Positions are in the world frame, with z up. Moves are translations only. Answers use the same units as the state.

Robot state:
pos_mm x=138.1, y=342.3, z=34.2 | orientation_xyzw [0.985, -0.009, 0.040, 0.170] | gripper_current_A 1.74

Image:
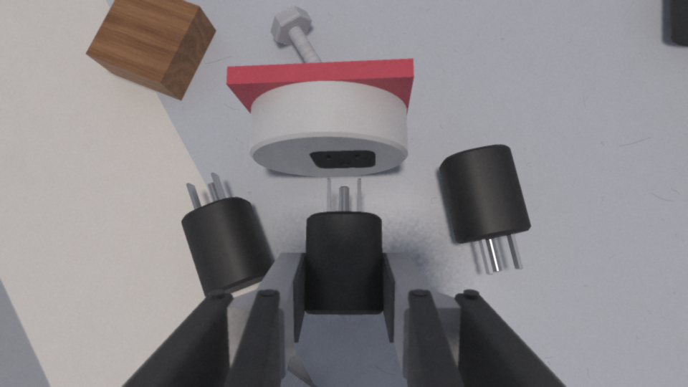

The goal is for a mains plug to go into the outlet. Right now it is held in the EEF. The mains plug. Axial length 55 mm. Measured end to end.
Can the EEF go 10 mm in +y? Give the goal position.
x=138.1, y=352.3, z=34.2
